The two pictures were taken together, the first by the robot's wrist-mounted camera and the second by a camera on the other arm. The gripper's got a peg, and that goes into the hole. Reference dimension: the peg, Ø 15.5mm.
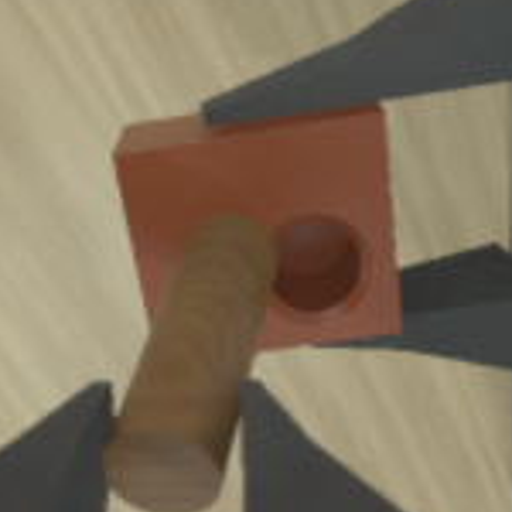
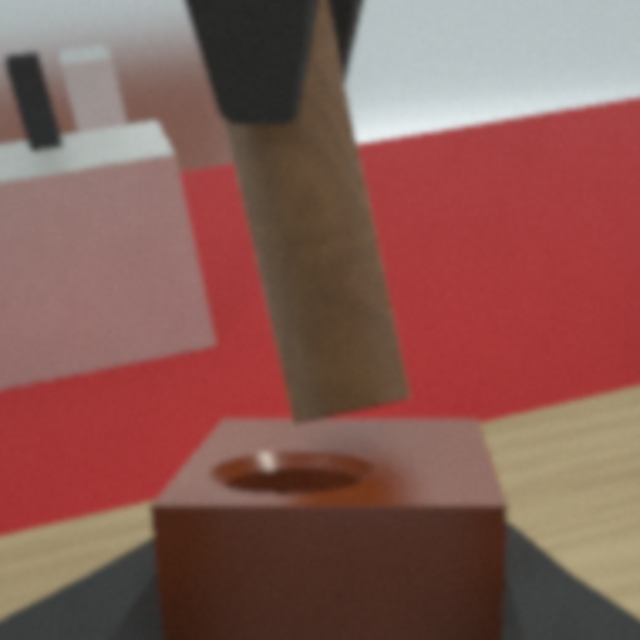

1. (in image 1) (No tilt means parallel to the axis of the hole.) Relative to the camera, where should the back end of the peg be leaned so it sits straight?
Toward the camera
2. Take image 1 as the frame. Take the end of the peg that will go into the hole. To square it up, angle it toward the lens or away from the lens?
Away from the lens
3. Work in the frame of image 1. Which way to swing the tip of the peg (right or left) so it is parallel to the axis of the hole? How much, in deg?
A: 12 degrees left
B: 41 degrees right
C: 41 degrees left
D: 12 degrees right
A
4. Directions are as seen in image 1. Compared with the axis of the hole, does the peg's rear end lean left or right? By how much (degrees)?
Left, 12 degrees
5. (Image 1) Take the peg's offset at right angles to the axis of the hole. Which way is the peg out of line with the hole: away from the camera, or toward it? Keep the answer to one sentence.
It is out of line toward the camera.
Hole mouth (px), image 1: (314,271)
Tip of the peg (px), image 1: (230,255)
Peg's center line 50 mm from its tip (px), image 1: (161,474)
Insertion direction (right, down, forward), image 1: [-0.01, -0.50, 0.87]
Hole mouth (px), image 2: (292,470)
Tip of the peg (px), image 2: (352,411)
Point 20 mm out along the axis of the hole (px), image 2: (285,295)
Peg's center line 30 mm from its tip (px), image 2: (299,172)
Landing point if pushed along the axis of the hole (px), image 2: (353,444)
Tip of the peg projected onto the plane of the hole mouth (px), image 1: (230,246)
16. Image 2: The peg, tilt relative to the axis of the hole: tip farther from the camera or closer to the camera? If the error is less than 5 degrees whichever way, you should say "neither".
Closer
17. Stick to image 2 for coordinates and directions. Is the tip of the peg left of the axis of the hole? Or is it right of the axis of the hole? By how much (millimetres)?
Right, 7.6 mm
